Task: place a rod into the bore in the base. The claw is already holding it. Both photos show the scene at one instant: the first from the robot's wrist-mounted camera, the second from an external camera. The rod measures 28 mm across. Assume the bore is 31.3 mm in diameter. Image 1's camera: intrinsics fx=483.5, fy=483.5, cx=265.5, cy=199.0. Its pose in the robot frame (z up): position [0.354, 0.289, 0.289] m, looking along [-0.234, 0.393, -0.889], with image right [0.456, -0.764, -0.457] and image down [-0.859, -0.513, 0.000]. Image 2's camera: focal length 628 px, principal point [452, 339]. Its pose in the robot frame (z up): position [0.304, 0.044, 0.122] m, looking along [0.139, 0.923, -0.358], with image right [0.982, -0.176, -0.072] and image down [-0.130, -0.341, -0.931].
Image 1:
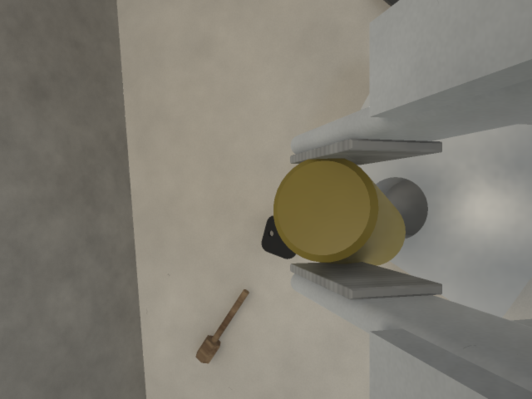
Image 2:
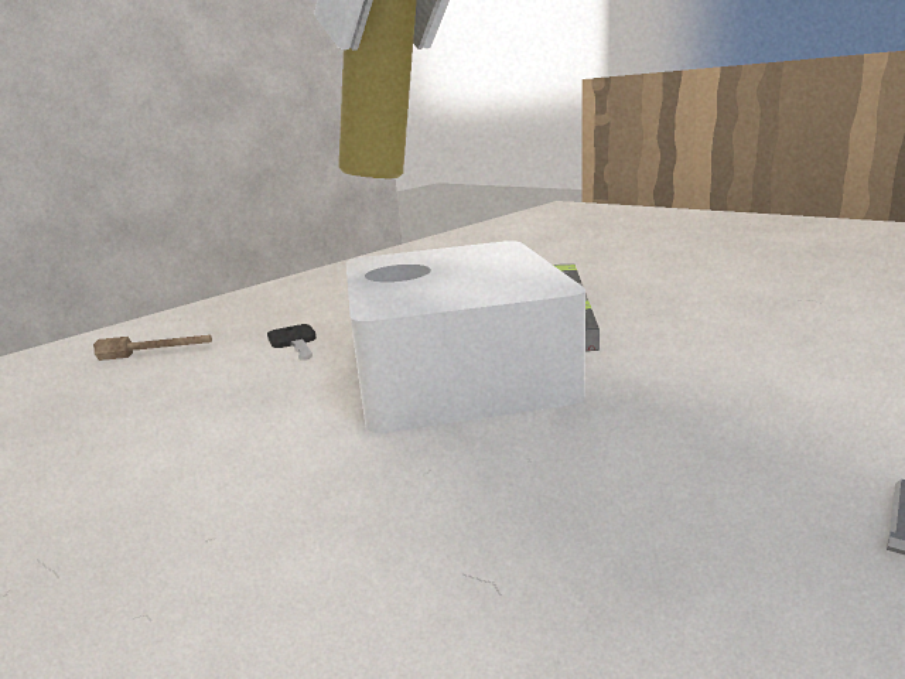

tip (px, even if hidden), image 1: [370, 231]

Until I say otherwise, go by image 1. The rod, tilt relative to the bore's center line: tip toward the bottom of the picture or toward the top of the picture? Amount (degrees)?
8.1° down

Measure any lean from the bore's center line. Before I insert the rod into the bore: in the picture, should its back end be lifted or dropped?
Dropped

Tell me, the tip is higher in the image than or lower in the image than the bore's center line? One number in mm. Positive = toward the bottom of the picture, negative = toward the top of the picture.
9

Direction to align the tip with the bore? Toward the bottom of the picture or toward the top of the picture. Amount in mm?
9 mm up
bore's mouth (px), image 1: [395, 208]
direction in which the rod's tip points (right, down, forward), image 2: [-0.10, 0.93, 0.35]

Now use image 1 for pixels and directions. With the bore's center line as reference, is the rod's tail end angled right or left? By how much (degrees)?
6.2° right

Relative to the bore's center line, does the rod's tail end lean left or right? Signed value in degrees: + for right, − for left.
6.2
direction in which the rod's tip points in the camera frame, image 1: [0.35, 0.14, 0.92]
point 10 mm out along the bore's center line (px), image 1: [390, 209]
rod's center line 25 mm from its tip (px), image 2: [374, 113]
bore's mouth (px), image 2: [397, 272]
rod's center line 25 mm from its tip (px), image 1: [359, 226]
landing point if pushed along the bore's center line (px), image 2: [382, 277]
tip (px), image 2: [371, 174]
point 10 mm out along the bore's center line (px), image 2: [395, 251]
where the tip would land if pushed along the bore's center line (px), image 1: [395, 226]

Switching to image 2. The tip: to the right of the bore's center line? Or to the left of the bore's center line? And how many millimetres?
7 mm left

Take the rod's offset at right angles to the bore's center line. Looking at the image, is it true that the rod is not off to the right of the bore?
Yes
